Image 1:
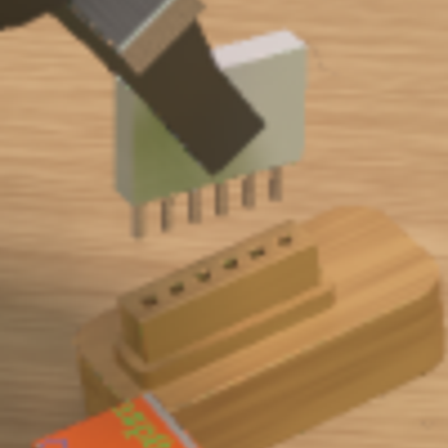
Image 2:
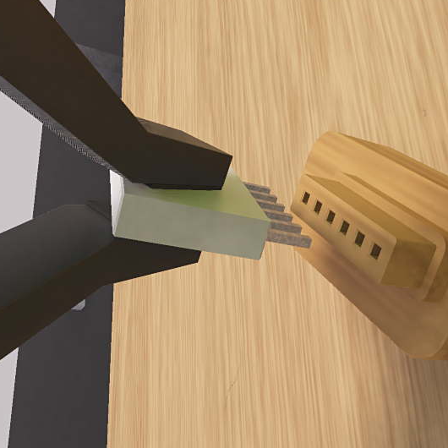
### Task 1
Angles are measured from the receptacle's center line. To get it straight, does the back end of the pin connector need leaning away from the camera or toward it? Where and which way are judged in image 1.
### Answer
Toward the camera
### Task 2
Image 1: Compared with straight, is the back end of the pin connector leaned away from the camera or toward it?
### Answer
Away from the camera
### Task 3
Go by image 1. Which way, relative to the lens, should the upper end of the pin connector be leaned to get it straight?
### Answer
Toward the lens
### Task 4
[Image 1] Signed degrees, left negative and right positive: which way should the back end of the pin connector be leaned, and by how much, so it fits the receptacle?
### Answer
-8°
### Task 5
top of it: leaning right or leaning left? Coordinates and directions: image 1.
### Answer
right
